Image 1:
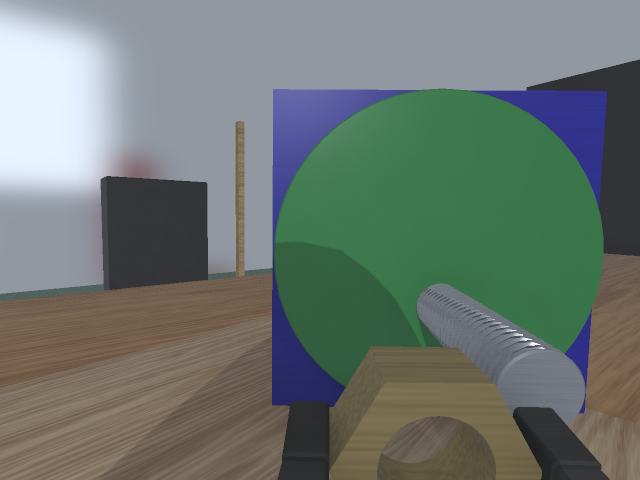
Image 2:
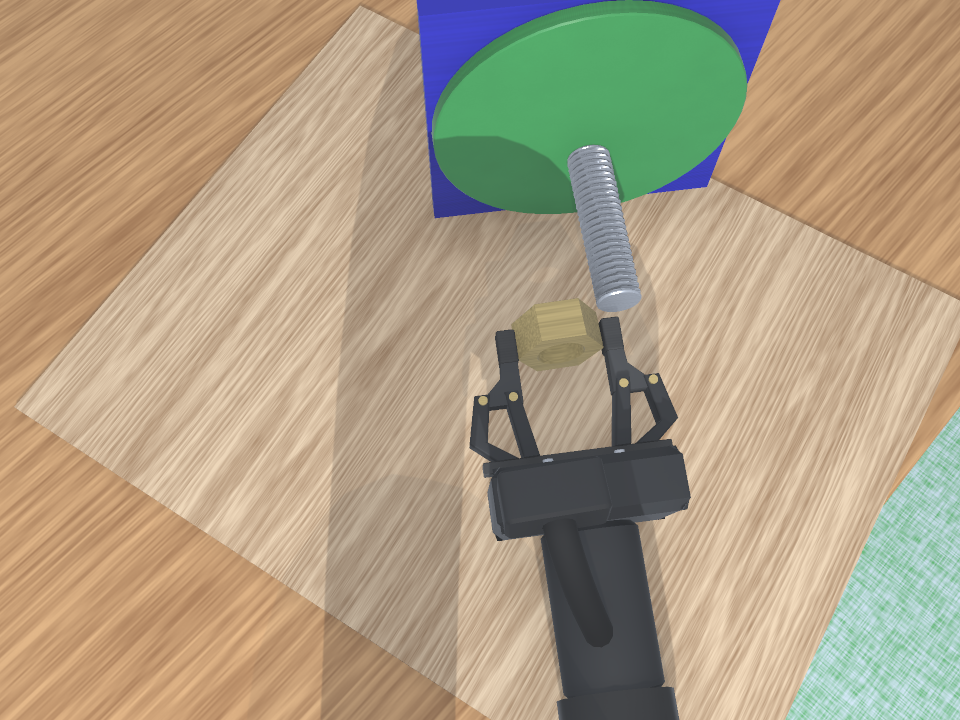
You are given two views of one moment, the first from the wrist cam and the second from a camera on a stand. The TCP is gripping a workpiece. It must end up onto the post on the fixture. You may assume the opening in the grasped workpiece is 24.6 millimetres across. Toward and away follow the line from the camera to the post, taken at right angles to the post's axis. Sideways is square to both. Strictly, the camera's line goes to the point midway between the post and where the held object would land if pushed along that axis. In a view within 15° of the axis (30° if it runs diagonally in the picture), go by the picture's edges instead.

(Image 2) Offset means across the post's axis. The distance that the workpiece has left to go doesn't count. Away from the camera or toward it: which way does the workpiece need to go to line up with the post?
toward
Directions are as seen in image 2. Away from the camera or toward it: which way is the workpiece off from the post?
away
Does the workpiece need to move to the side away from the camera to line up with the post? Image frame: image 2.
No
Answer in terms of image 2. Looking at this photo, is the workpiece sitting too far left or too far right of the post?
It's sitting too far left.
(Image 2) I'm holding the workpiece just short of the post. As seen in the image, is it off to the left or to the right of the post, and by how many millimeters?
To the left, 34 mm
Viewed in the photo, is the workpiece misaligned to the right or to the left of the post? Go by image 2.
Left
